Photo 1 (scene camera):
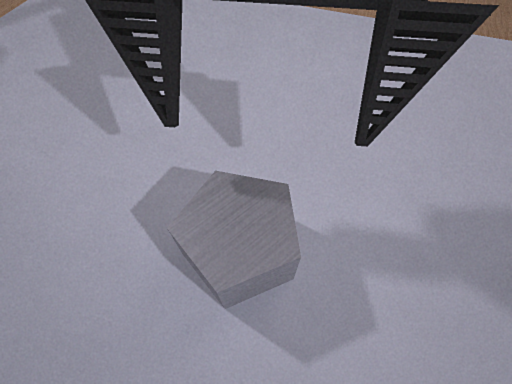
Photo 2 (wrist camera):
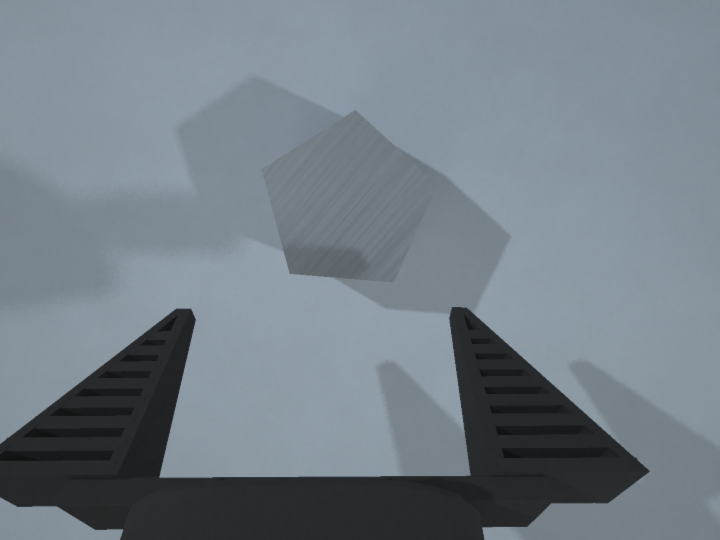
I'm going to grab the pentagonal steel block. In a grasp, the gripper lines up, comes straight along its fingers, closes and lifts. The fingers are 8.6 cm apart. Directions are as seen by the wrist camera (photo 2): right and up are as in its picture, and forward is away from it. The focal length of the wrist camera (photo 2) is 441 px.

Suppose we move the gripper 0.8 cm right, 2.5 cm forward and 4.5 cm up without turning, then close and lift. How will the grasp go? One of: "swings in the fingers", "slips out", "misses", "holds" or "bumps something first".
holds

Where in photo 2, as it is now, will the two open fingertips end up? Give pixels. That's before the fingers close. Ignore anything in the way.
(239, 193) and (458, 193)

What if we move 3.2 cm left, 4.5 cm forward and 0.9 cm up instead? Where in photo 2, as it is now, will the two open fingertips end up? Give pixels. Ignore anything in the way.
(159, 282) and (356, 281)

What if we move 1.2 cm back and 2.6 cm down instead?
(178, 402) and (458, 400)

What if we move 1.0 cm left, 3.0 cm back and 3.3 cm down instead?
(114, 447) and (438, 445)

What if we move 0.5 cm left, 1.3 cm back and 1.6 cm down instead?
(160, 369) and (441, 368)

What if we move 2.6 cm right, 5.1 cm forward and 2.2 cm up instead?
(295, 253) and (485, 252)

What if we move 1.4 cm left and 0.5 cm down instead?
(152, 328) and (409, 326)
